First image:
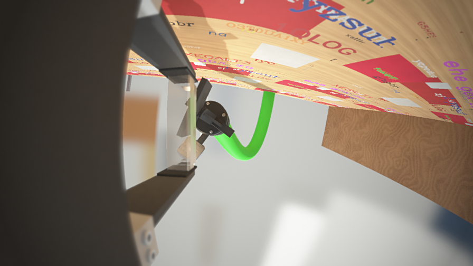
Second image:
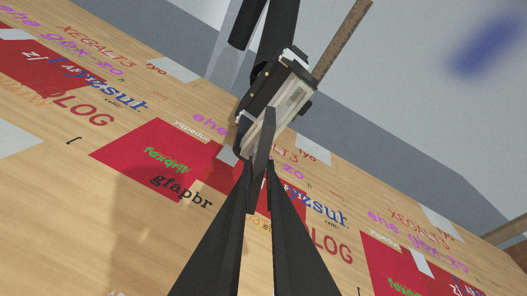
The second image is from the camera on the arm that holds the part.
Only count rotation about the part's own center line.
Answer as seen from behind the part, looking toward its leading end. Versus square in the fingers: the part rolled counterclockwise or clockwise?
Clockwise
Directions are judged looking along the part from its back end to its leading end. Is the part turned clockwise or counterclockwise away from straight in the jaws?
Clockwise
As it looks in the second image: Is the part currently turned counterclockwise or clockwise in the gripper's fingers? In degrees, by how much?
Clockwise, 12 deg
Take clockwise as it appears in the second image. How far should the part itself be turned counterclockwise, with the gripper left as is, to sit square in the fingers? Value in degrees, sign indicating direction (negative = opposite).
12
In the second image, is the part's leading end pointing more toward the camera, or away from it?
Away
